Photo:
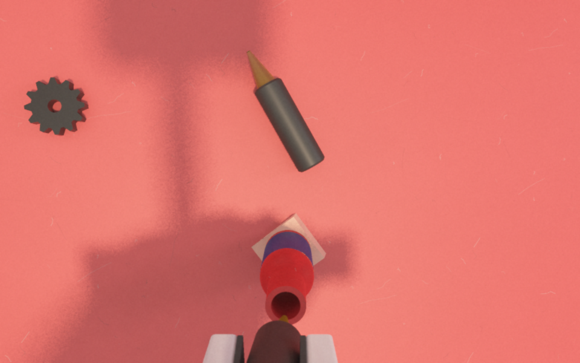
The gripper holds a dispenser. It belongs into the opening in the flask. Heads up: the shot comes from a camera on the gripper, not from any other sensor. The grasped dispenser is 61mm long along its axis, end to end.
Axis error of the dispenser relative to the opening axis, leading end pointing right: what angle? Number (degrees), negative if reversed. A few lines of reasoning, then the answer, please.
Leading end at (284, 318)
20 mm back along its center line: (277, 346)
If it were straight, that would be at (283, 346)
The difference has a component of 5.2 px left
At about 3.45 px/mm, that's 5.2 / 3.45 = 1.5 mm
Its tail end leans asin(1.5 / 20) = 4° that way, so its leading end points right
Answer: 4

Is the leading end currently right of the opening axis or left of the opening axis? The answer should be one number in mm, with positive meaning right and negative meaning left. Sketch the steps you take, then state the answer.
Leading end at (284, 318), opening at (285, 305)
Gap along the axis ≈ 10.4 mm
Pushed straight in, it lands at (284, 305)
Its miss has a component of 0.9 px left
Scale that way ≈ 2.85 px/mm
Offset = 0.9 / 2.85 = 0.3 mm
Answer: -0.3
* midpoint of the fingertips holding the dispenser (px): (272, 362)
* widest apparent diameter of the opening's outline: 30 px
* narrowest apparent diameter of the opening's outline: 28 px
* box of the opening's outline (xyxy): [271, 291, 300, 320]
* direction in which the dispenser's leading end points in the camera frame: [0.08, -0.14, 0.99]
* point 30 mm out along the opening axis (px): (284, 345)
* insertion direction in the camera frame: [0.00, -0.13, 0.99]
